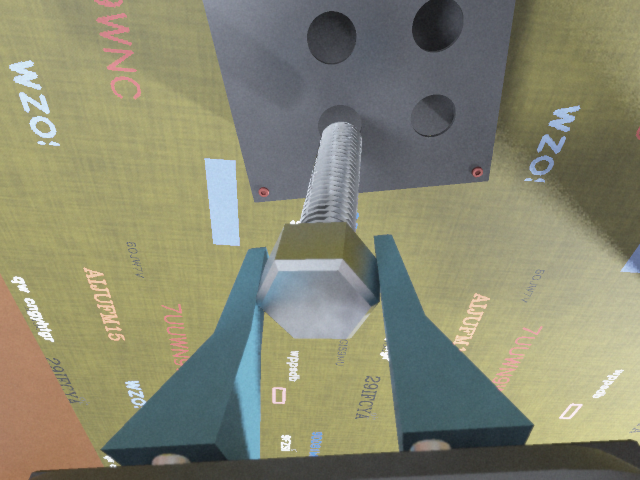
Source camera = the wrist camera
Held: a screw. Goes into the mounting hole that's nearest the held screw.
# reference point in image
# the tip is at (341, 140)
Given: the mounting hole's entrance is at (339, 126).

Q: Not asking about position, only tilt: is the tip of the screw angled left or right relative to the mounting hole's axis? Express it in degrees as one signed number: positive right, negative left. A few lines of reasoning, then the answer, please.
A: Tip at (341, 140)
50 mm back along its center line: (328, 217)
If it were straight, that would be at (345, 219)
The difference has a component of 16.8 px left
At about 3.51 px/mm, that's 16.8 / 3.51 = 4.8 mm
Its tail end leans asin(4.8 / 50) = 6° that way, so its tip points right
=> 6
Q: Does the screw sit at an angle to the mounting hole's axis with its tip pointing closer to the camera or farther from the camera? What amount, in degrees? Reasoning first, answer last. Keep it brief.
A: If it were straight, the screw would be seen about 26° from end-on
It's seen about 26° from end-on
Its tail end leans 26 - 26 = 0°
=> 0 degrees
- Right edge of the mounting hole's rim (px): (361, 124)
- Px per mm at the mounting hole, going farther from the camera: 2.4
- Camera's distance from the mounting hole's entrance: 17.7 cm
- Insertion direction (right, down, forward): [0.01, -0.63, 0.78]
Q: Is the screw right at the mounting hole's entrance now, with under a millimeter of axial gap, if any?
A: No
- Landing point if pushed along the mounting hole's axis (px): (340, 126)
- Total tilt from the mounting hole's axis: 6 degrees
